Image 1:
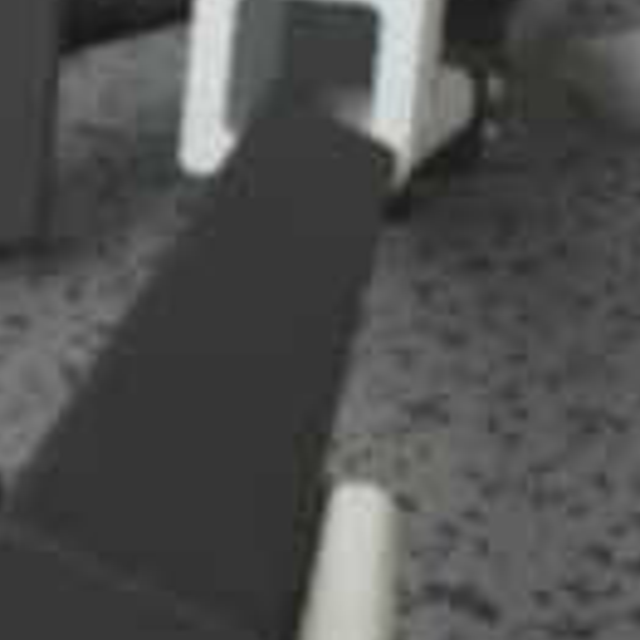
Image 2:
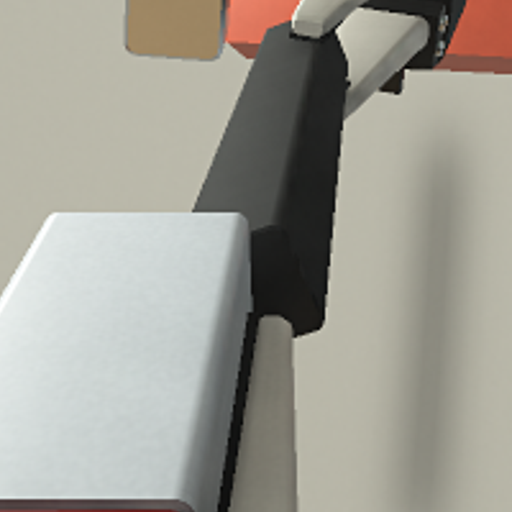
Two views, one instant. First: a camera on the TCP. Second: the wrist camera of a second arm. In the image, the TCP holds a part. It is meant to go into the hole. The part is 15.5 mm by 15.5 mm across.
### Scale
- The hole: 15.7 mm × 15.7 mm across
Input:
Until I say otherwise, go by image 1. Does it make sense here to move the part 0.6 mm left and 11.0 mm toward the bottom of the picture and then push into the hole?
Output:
No. That move goes the wrong way. Tilt the part's back end 3° toward the top of the picture, pivoting on its tip. Turn it 21° counterclockwise, as seen from its back end. Shift the part 0.6 mm left and 11.0 mm toward the top of the picture. Then push it straight in.
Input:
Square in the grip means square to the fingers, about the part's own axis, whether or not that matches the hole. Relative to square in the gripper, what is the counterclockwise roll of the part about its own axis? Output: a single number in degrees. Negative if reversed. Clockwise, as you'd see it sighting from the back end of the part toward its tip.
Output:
-26
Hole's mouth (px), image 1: [302, 70]
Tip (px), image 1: [303, 182]
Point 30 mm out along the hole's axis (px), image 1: [253, 124]
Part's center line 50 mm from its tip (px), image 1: [224, 365]
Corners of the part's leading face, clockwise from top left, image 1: [269, 82], [404, 149], [337, 281], [203, 215]
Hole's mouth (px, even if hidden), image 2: [152, 300]
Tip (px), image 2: [247, 295]
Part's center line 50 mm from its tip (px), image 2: [287, 130]
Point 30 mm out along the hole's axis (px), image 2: [192, 178]
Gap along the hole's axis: 3.3 mm
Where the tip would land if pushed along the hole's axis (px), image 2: [244, 312]
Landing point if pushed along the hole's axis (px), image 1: [308, 175]
